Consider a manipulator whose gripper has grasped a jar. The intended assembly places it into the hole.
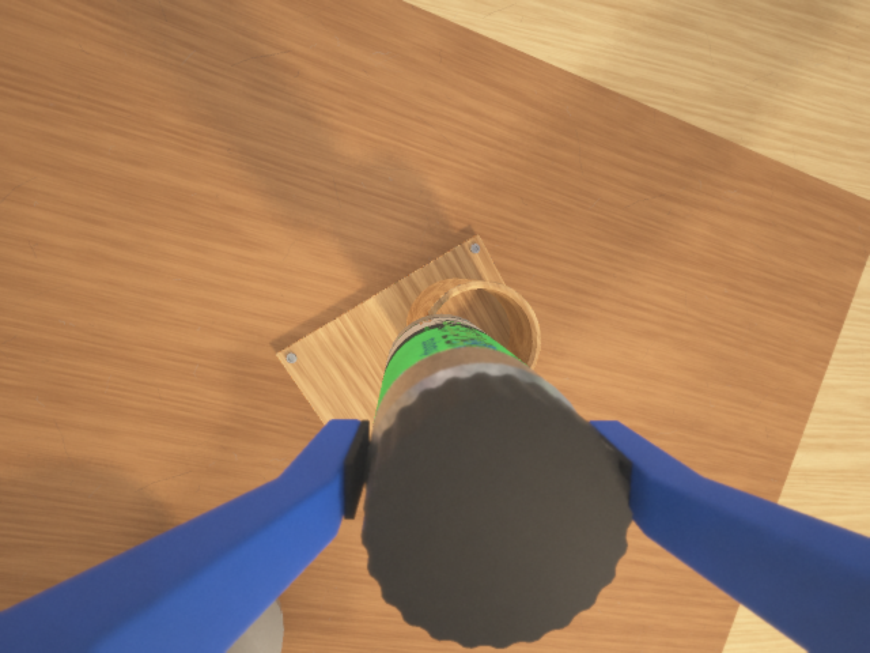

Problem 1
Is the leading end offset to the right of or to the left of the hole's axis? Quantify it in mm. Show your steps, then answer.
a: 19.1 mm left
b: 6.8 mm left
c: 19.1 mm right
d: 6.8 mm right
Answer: Leading end at (440, 366), hole at (481, 344)
Gap along the axis ≈ 13.5 mm
Pushed straight in, it lands at (434, 358)
Its miss has a component of 47.0 px left
Scale that way ≈ 2.46 px/mm
Offset = 47.0 / 2.46 = 19.1 mm
Final answer: a

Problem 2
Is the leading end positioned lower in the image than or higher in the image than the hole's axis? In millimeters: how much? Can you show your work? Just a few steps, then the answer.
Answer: Leading end at (440, 366), hole at (481, 344)
Gap along the axis ≈ 13.5 mm
Pushed straight in, it lands at (434, 358)
Its miss has a component of 12.9 px toward the bottom of the picture
Scale that way ≈ 2.47 px/mm
Offset = 12.9 / 2.47 = 5.2 mm
Final answer: 5.2 mm lower

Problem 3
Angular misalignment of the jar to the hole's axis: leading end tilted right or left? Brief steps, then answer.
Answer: Leading end at (440, 366)
50 mm back along its center line: (458, 415)
If it were straight, that would be at (479, 414)
The difference has a component of 20.4 px left
At about 4.06 px/mm, that's 20.4 / 4.06 = 5.0 mm
Its rear end leans asin(5.0 / 50) = 6° that way, so its leading end points right
Final answer: right

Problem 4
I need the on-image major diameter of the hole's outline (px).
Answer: 111

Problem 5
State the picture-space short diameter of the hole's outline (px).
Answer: 105

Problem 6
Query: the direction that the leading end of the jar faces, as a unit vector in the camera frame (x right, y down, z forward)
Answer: [-0.07, -0.13, 0.99]

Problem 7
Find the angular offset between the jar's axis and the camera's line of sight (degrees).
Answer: 14

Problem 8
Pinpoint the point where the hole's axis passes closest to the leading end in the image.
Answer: (491, 350)
